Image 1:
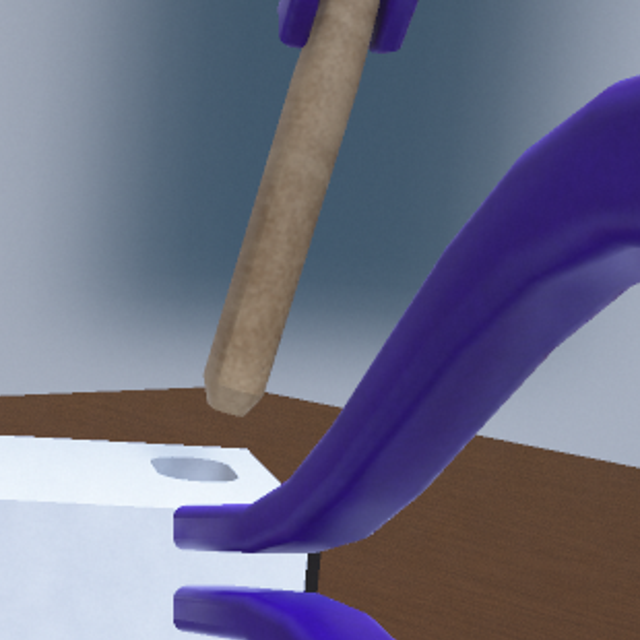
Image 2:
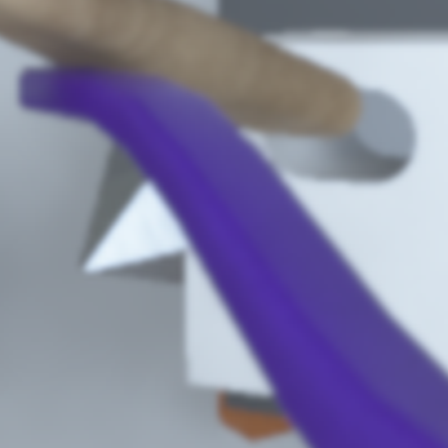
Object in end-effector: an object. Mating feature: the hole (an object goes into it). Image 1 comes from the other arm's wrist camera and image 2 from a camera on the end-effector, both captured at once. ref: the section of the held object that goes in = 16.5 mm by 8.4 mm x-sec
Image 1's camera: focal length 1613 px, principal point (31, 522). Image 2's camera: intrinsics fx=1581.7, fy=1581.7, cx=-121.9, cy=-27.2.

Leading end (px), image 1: (225, 409)
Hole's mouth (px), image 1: (193, 468)
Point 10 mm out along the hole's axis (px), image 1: (199, 404)
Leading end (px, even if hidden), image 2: (309, 108)
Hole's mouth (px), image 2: (337, 134)
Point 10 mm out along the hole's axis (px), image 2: (309, 140)
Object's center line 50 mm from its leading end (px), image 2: (129, 38)
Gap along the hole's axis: 9 mm
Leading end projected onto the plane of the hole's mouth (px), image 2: (335, 103)
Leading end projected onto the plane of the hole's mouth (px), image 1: (219, 470)

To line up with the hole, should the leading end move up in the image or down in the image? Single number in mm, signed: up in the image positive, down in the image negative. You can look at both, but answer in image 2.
-4

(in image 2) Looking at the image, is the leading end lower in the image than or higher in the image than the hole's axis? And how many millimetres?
Higher, 4 mm

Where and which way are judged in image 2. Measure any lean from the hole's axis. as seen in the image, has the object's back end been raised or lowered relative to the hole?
it's been raised.
